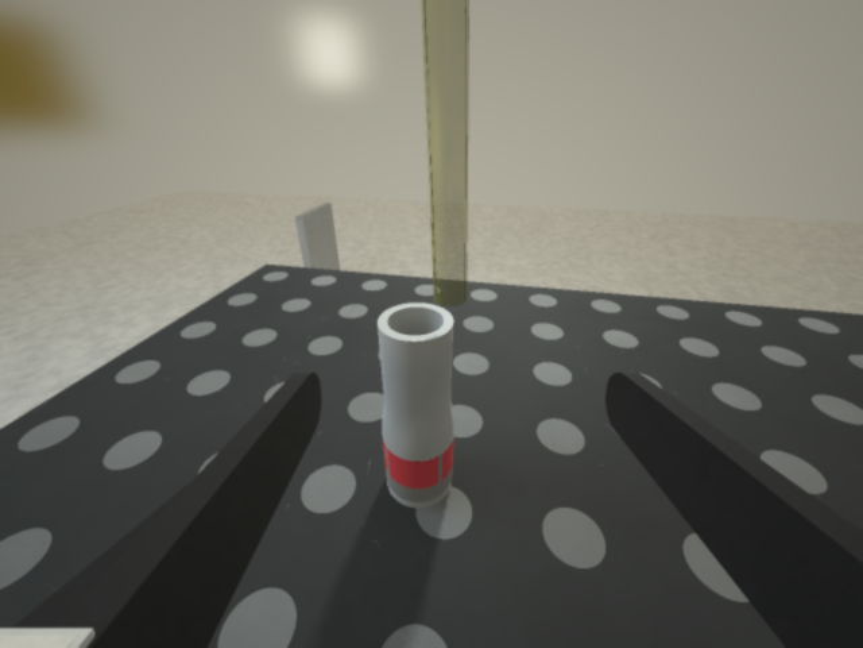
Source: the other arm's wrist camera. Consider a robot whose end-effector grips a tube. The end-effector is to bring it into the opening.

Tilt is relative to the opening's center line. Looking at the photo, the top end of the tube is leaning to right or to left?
left
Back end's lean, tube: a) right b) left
b
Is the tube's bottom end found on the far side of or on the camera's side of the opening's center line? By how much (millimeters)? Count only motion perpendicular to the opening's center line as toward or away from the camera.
camera's side, 1.8 mm
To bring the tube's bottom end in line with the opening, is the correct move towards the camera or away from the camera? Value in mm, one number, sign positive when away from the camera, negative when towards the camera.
+1.8
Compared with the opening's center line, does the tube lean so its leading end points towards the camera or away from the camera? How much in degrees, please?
towards, 1°
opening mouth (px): (415, 320)
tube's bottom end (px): (450, 299)
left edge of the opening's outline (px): (387, 320)
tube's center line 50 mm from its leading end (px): (447, 113)
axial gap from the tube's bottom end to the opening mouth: 8.8 mm
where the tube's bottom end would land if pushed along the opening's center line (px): (449, 323)
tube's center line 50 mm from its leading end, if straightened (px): (456, 113)
